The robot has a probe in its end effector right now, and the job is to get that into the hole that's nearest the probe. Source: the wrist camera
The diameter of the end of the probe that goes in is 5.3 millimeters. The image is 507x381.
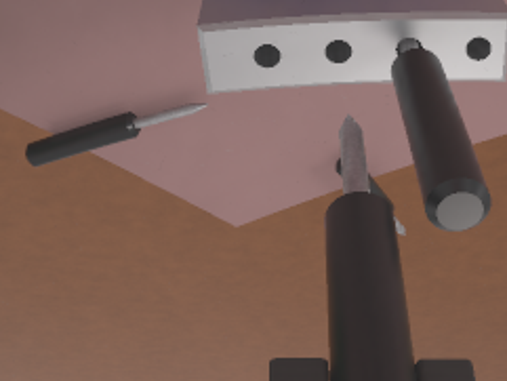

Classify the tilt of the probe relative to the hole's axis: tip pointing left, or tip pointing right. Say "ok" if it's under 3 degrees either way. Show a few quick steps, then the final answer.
Tip at (348, 115)
50 mm back along its center line: (362, 254)
If it were straight, that would be at (368, 253)
The difference has a component of 5.7 px left
At about 5.56 px/mm, that's 5.7 / 5.56 = 1.0 mm
Its tail end leans asin(1.0 / 50) = 1° that way, so its tip points right
Final answer: ok

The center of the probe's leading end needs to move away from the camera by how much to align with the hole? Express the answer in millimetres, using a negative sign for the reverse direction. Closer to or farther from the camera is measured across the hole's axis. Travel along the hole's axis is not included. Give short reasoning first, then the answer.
Tip at (348, 115), hole at (338, 51)
Gap along the axis ≈ 36.9 mm
Pushed straight in, it lands at (338, 49)
Its miss has a component of 2.6 px toward the camera
Scale that way ≈ 3.28 px/mm
Offset = 2.6 / 3.28 = 0.8 mm
Final answer: 0.8
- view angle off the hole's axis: 25 degrees
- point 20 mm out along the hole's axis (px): (343, 85)
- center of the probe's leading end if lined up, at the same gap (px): (348, 118)
